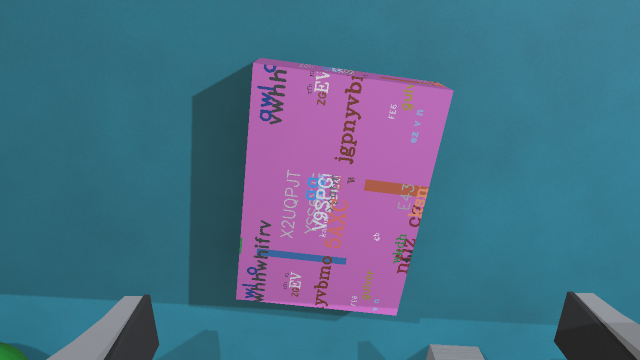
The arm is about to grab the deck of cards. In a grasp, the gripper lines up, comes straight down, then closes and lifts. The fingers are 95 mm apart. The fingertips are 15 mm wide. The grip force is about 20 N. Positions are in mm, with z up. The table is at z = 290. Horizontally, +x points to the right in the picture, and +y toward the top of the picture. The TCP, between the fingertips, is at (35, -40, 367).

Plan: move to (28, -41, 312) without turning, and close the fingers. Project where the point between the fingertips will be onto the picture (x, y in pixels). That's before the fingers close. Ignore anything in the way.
(323, 215)

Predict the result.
The fingers miss it, and close on air.

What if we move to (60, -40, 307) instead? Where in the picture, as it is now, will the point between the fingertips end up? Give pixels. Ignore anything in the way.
(410, 207)

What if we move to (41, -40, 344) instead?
(372, 263)

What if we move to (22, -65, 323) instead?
(308, 290)

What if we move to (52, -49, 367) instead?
(427, 346)

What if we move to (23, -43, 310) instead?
(311, 219)

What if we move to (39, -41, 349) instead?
(367, 277)
